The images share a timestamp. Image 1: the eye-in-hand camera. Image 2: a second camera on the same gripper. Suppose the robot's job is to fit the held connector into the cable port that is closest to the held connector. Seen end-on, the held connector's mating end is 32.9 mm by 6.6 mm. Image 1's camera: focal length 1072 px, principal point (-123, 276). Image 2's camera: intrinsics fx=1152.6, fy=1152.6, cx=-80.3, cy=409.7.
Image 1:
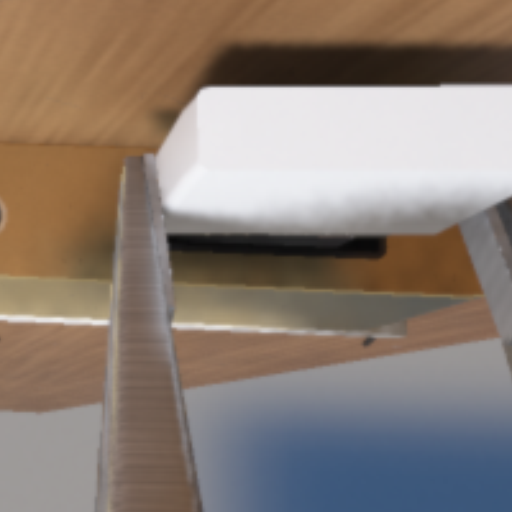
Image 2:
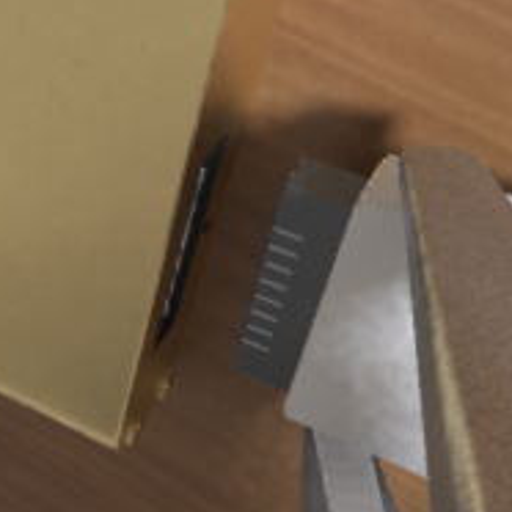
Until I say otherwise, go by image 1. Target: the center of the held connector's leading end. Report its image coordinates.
(273, 214)

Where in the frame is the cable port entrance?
(271, 226)

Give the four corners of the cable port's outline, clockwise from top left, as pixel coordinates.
(164, 201), (379, 209), (380, 253), (163, 244)

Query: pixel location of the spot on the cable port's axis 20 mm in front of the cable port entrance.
(316, 196)

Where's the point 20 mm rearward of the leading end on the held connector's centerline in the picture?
(316, 178)

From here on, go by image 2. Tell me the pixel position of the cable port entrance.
(186, 252)

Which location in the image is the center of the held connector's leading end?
(264, 270)

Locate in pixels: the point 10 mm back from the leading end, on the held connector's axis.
(339, 299)

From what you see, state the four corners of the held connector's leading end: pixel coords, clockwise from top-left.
(304, 154), (249, 340), (230, 370), (283, 184)

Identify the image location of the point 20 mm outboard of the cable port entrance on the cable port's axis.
(328, 313)

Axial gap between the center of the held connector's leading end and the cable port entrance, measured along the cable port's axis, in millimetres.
10.7 mm

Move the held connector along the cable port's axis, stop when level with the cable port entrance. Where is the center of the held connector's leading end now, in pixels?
(189, 238)

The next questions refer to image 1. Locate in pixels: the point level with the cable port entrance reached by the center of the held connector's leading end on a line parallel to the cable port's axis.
(252, 229)

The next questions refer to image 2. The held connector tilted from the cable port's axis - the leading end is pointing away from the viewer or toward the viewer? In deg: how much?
1 degree away

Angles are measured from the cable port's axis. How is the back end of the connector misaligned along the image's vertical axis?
Tilted up

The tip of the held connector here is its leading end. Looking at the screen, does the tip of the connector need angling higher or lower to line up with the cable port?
Higher

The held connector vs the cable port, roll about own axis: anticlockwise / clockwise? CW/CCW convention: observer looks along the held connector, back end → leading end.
anticlockwise

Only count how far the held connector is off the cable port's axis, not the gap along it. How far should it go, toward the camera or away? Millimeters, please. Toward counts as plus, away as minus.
-2.4 mm

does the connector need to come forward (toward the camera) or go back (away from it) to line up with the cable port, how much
back, 2.4 mm
